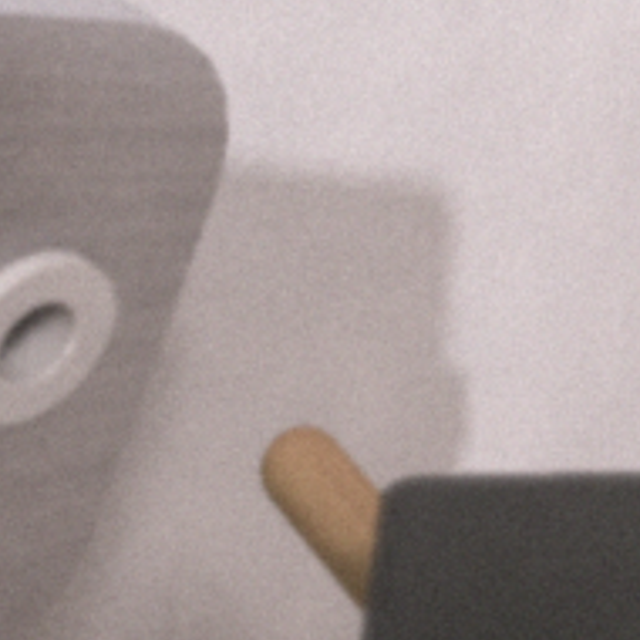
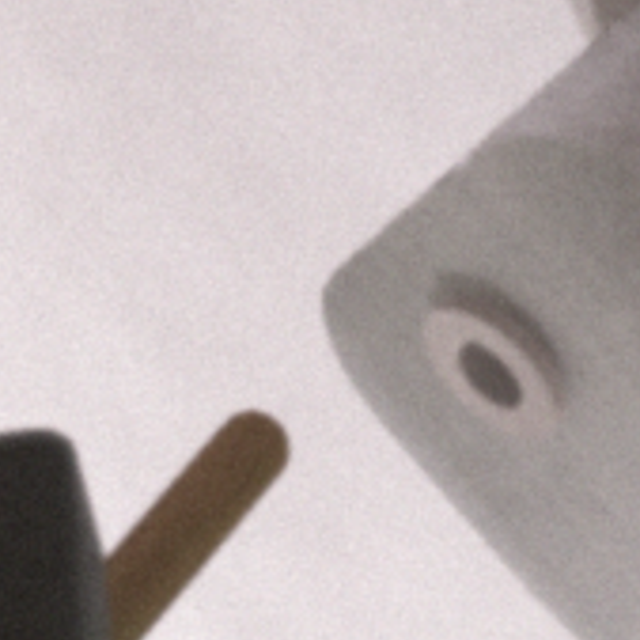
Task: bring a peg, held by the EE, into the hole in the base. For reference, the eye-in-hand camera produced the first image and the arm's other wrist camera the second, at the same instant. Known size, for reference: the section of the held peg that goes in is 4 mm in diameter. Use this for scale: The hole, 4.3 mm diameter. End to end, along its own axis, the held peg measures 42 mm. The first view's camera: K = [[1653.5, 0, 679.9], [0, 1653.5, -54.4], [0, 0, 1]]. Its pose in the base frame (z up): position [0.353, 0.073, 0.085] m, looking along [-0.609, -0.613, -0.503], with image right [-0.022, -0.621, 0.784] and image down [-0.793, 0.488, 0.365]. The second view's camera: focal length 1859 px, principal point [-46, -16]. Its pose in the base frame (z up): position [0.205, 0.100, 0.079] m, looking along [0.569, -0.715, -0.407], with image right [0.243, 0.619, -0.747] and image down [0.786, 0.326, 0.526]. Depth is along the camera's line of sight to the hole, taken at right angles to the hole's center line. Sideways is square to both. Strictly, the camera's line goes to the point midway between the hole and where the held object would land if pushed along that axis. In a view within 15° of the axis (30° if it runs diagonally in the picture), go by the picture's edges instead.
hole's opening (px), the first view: [38, 344]
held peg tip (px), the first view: [280, 442]
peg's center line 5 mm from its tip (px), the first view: [338, 510]
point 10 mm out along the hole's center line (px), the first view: [165, 448]
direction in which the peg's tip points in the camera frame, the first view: [-0.68, -0.48, 0.56]
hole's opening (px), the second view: [487, 374]
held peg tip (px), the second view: [273, 423]
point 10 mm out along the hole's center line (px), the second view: [369, 489]
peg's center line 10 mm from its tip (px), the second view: [163, 552]
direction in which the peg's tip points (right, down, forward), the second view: [0.65, -0.53, 0.54]
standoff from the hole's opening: 12 mm
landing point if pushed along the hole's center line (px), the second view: [413, 295]
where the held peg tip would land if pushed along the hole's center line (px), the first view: [133, 327]

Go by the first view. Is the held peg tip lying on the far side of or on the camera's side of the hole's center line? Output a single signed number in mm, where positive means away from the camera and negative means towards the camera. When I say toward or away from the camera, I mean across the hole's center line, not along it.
5

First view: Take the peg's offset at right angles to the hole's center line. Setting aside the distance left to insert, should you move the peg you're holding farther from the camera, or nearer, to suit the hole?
Nearer

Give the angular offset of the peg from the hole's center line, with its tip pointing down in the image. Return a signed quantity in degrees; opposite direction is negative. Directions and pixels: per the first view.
-9.5

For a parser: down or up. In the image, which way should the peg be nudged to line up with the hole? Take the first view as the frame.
down

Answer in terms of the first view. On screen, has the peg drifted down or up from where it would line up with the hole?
Up

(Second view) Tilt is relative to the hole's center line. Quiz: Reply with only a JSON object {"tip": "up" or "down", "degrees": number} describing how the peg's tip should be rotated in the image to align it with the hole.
{"tip": "down", "degrees": 6.0}

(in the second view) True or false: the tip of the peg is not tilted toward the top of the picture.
False
